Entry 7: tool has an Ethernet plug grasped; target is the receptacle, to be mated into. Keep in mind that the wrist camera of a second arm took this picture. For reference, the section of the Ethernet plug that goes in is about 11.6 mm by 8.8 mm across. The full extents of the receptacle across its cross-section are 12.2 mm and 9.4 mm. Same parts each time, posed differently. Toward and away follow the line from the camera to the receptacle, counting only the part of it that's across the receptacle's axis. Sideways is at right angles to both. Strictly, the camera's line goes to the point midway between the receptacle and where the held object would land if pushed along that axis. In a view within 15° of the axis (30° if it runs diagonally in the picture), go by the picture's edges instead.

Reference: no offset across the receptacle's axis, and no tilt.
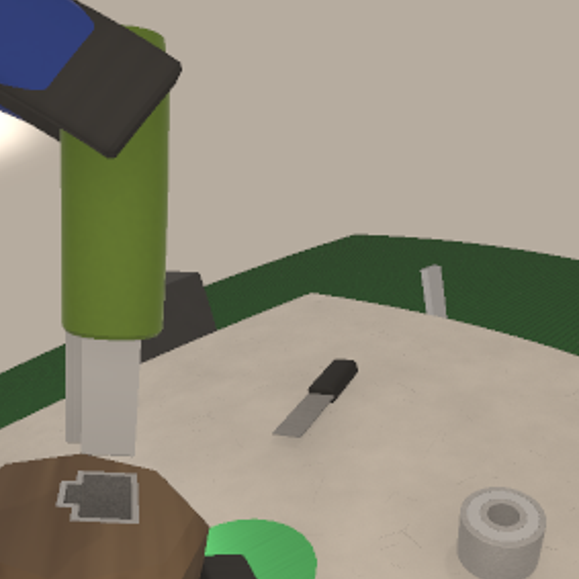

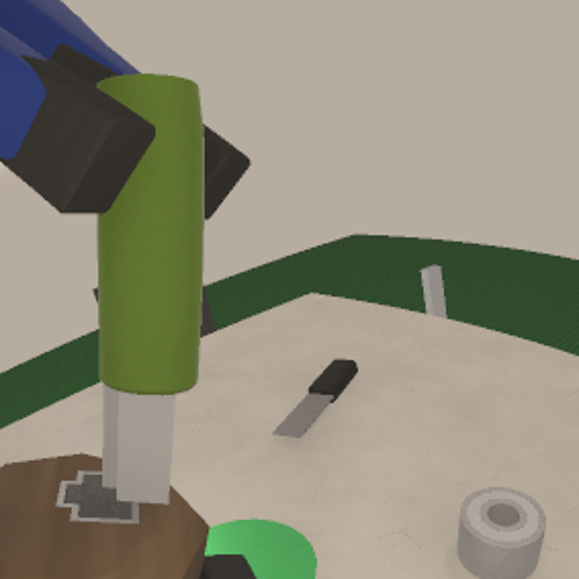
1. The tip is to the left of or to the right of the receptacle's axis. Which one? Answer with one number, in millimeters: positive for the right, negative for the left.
5
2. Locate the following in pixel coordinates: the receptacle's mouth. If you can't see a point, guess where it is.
(106, 495)
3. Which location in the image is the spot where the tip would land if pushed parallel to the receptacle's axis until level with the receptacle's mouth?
(143, 501)

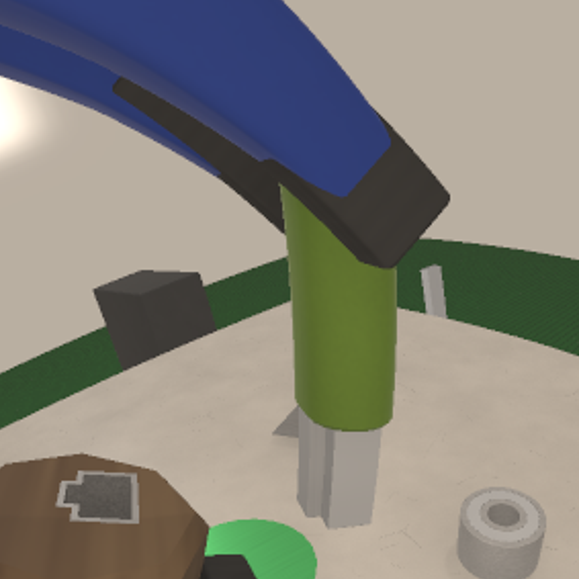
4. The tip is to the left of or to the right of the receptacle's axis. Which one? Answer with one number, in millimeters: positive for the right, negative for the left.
33
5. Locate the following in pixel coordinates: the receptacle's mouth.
(106, 495)
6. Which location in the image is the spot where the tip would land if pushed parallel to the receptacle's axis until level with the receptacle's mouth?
(334, 512)
